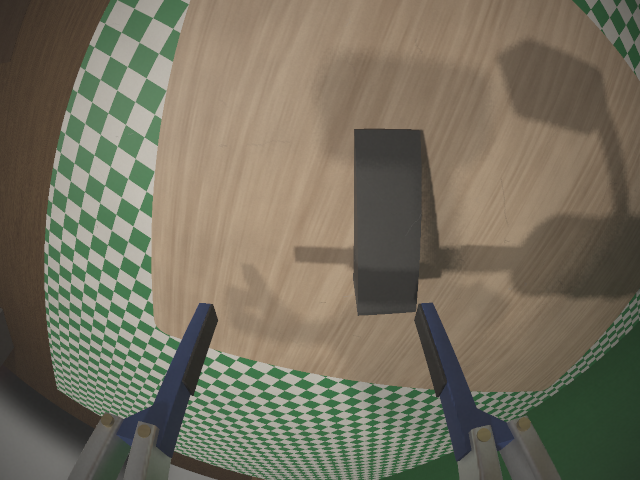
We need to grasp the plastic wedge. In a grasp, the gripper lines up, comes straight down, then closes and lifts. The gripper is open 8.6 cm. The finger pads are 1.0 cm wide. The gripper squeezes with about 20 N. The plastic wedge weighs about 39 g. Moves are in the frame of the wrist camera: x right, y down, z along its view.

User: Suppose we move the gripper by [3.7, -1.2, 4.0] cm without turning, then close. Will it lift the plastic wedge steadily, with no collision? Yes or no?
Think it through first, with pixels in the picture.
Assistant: Open fingertips: [306, 275] and [455, 272]
Their height above the table: 0.8 cm
Way in: clear.
The fingers overlap it by 2.1 cm from their tips.
Width at the pads: 3.0 cm
Once gripped, the pads press on it head-on.
Weight: about 39 g
Center of mass: [385, 242], 2.3 cm horizontally from the middle of where it's gripped
The pads can hold that.
Answer: Yes

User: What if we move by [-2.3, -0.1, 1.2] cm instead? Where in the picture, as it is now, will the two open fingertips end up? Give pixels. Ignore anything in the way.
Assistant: [181, 302] and [360, 306]

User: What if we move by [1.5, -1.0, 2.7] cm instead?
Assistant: [260, 282] and [427, 280]
